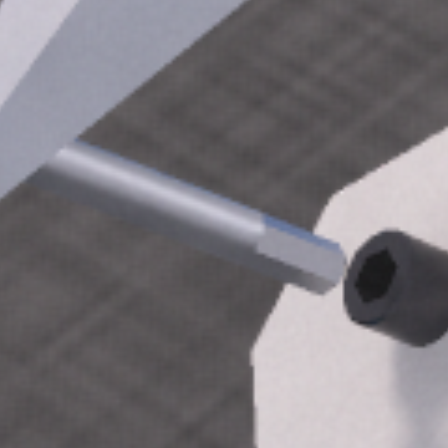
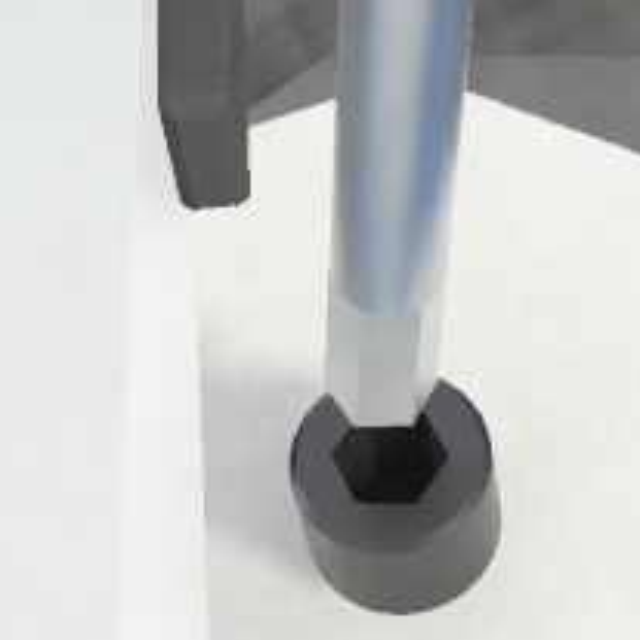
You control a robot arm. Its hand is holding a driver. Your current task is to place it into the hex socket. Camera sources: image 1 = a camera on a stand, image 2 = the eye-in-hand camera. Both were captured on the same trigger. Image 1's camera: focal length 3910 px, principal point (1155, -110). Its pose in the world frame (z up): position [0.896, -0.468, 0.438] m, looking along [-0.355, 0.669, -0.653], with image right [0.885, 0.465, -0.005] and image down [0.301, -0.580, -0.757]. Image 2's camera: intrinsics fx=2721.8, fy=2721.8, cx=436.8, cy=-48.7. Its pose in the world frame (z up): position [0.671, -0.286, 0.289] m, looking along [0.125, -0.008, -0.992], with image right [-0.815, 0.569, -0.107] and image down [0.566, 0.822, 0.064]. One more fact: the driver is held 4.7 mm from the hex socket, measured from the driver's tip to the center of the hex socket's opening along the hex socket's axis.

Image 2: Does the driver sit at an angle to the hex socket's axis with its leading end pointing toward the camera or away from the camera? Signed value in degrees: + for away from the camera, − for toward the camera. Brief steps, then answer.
Leading end at (380, 387)
20 mm back along its center line: (397, 129)
If it were straight, that would be at (333, 161)
The difference has a component of 20.9 px away from the camera
At about 19.82 px/mm, that's 20.9 / 19.82 = 1.1 mm
Its tail end leans asin(1.1 / 20) = 3° that way, so its leading end points toward the camera
Answer: -3
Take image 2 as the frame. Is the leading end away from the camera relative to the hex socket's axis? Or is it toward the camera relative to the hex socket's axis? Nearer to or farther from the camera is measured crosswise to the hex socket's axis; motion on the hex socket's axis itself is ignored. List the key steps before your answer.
Image 2: leading end at (380, 387), hex socket at (389, 455)
Image 1: leading end at (333, 271), hex socket at (375, 276)
Let g be the gap along the axis, d the offset away from image 2's camera, and s the offset to the right in image 2
s ≈ 0.2 mm
In image 2 it looks 3.2 mm out along the axis: 0.46 g + 0.89 d = 3.2
In image 1 it looks 4.0 mm out along the axis: 0.78 g + 0.13 d + 0.61 s = 4.0
Solving: g = 4.8 mm, d = 1.1 mm
Answer: Away
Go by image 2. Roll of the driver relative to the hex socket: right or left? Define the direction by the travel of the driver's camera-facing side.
Right
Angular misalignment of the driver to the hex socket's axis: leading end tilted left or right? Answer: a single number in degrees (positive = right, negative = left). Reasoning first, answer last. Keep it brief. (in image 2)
Leading end at (380, 387)
20 mm back along its center line: (397, 129)
If it were straight, that would be at (333, 161)
The difference has a component of 70.0 px right
At about 23.77 px/mm, that's 70.0 / 23.77 = 2.9 mm
Its tail end leans asin(2.9 / 20) = 8° that way, so its leading end points left
Answer: -8
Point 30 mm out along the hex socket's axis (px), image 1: (141, 177)
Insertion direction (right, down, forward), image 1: [0.58, 0.38, 0.72]
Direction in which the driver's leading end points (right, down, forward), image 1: [0.69, 0.38, 0.61]
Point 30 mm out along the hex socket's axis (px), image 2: (317, 115)
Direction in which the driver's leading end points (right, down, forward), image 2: [-0.05, 0.67, 0.74]
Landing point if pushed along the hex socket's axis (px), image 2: (389, 432)
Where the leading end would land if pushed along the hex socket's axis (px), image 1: (368, 285)
